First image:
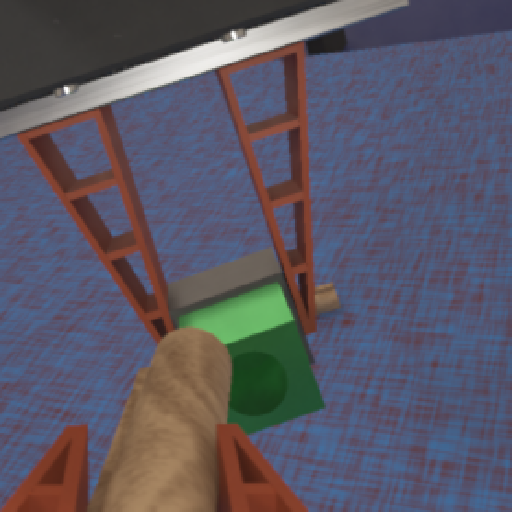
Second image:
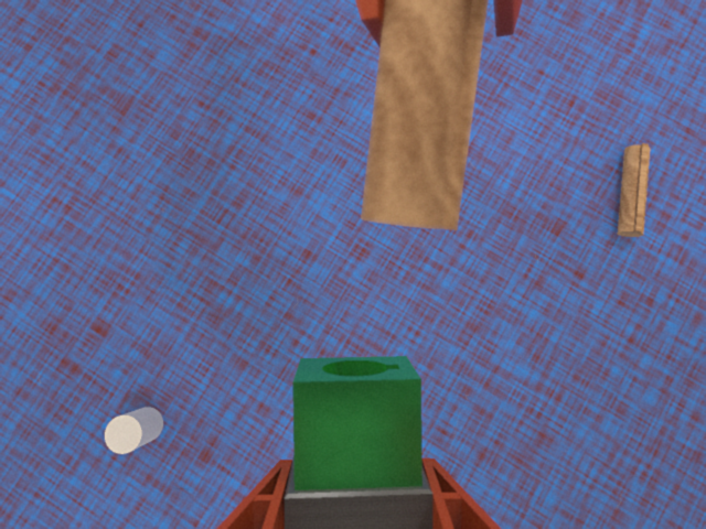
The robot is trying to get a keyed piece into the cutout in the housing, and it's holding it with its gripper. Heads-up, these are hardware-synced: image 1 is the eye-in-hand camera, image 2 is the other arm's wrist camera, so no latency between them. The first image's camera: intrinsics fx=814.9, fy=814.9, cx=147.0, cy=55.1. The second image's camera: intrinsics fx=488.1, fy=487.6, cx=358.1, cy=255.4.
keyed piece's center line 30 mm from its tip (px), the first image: (166, 479)
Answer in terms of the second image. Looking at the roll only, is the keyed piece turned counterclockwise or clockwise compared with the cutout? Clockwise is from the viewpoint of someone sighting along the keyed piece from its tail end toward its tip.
clockwise
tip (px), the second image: (401, 223)
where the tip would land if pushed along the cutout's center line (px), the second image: (403, 399)
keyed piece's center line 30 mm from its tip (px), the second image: (427, 7)
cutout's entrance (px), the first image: (254, 383)
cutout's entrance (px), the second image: (355, 367)
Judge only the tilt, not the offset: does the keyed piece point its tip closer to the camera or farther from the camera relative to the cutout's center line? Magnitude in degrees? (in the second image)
farther, 6°
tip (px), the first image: (192, 366)
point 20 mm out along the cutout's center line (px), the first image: (270, 448)
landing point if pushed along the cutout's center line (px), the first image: (184, 297)
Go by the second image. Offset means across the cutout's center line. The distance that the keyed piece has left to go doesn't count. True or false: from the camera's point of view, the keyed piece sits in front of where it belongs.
True
